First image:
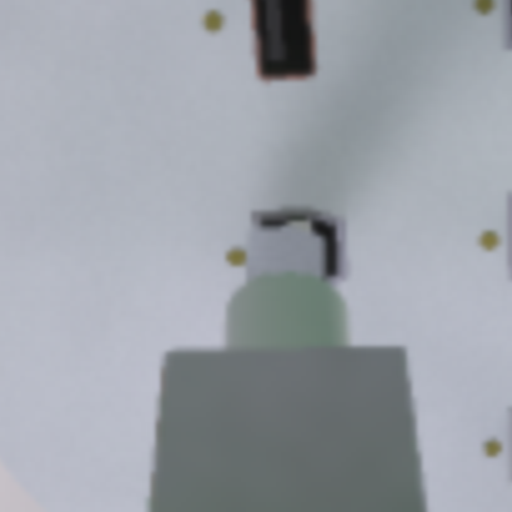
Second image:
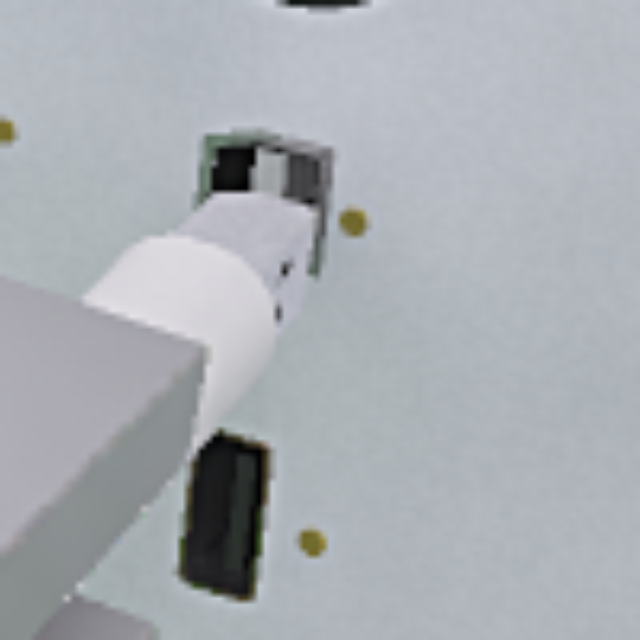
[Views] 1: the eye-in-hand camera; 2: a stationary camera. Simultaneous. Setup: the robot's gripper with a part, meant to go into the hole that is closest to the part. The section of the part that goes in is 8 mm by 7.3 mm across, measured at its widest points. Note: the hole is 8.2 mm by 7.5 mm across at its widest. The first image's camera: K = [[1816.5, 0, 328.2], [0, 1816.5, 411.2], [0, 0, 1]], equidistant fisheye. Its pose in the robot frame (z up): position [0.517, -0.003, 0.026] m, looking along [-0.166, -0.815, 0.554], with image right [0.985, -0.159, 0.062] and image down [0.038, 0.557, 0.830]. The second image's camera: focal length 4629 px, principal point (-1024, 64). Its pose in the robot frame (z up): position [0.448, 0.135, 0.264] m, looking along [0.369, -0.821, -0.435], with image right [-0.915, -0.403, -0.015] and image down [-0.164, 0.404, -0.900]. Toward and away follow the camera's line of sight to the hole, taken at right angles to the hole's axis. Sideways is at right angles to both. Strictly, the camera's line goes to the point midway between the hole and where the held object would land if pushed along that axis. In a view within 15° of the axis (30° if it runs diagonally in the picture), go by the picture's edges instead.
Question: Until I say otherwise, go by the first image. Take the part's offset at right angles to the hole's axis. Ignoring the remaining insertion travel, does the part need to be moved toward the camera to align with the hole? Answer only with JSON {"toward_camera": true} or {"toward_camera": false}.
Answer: {"toward_camera": false}
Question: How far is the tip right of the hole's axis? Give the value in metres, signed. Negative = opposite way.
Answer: -0.0016
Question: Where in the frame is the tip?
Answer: (285, 261)
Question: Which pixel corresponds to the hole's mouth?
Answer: (301, 252)
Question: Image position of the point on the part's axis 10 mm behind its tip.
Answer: (286, 312)
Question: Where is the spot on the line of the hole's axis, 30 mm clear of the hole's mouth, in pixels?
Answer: (306, 416)
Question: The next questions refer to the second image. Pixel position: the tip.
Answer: (259, 243)
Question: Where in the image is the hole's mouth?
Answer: (262, 197)
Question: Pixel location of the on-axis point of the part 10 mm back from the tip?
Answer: (205, 302)
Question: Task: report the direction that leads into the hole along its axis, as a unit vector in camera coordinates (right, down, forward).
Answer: [0.57, -0.37, 0.74]
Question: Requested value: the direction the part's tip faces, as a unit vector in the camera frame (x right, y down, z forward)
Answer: [0.57, -0.37, 0.74]
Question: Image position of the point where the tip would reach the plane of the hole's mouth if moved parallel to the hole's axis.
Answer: (281, 219)
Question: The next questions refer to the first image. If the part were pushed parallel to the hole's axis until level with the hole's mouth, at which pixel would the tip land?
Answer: (285, 241)
